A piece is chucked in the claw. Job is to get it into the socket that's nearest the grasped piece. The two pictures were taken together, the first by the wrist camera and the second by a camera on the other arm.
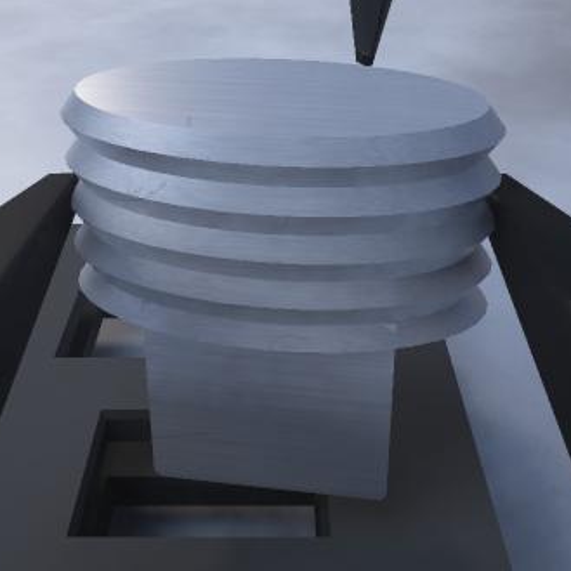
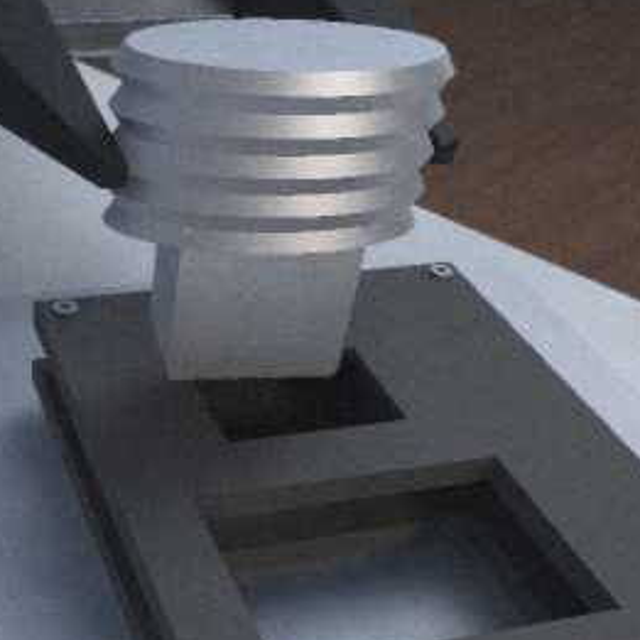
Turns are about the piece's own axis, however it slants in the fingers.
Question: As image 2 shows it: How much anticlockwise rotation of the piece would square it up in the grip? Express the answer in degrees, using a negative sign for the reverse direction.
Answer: 8.2
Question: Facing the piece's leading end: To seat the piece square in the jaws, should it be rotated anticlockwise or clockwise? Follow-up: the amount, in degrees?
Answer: 8.2 deg clockwise
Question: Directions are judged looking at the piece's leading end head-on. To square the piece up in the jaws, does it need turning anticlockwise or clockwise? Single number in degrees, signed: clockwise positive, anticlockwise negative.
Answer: 8.2
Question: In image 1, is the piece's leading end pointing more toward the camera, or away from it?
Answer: Away
